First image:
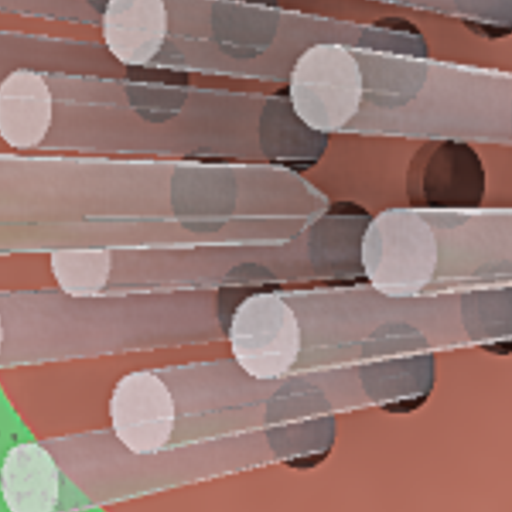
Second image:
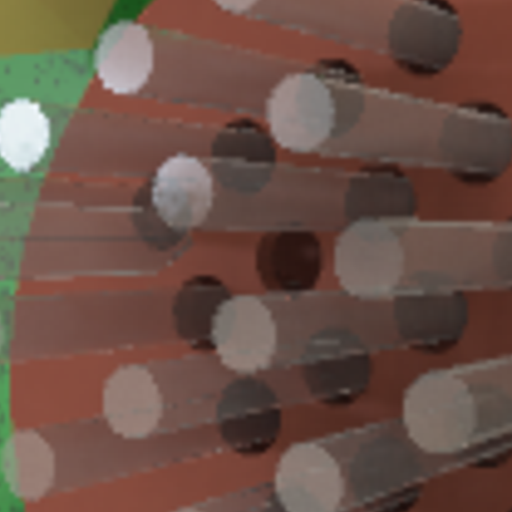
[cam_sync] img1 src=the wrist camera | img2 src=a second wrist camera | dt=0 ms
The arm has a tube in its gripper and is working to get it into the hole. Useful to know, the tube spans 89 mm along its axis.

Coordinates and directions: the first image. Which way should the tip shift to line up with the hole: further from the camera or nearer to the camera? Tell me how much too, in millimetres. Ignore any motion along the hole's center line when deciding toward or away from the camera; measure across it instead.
nearer, 0.3 mm

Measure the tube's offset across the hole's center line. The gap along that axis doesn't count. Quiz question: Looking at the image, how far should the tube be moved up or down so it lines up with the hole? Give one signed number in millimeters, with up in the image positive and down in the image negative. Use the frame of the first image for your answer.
+3.1 mm

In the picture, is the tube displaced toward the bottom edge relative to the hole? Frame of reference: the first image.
Yes
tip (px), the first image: (322, 204)
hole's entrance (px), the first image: (444, 182)
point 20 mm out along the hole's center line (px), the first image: (358, 180)
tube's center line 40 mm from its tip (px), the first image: (66, 204)
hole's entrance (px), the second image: (288, 260)
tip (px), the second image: (187, 241)
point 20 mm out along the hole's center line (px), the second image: (213, 261)
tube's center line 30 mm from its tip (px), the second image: (31, 241)
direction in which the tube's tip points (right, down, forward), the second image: [0.41, 0.00, 0.91]
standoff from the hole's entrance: 26.7 mm
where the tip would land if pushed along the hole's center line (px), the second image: (290, 241)
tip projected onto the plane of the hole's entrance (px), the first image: (442, 204)
